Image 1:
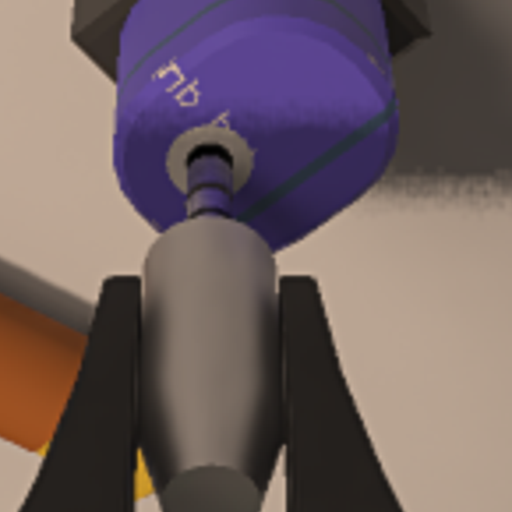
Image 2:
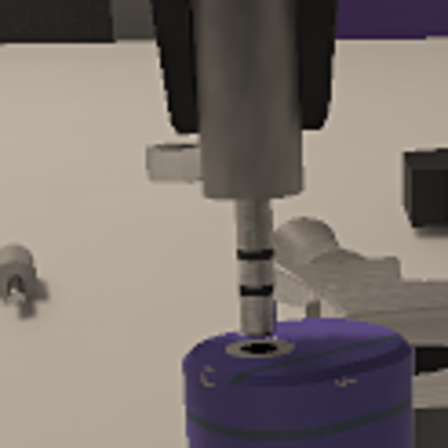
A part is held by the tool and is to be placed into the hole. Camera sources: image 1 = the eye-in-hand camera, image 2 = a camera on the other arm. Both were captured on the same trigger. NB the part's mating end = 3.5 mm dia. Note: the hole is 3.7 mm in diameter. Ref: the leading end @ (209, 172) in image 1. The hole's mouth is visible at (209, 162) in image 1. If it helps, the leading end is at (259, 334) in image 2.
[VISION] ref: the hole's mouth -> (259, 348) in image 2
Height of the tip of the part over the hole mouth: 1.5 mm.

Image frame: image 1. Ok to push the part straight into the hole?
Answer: Yes. It's lined up and straight, so slide it straight in.
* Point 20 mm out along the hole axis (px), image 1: (210, 309)
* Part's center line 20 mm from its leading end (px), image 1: (210, 321)
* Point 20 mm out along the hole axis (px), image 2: (250, 144)
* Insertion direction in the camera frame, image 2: [0.05, 0.96, 0.27]
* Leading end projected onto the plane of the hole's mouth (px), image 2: (259, 348)
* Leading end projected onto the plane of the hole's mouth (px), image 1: (209, 162)
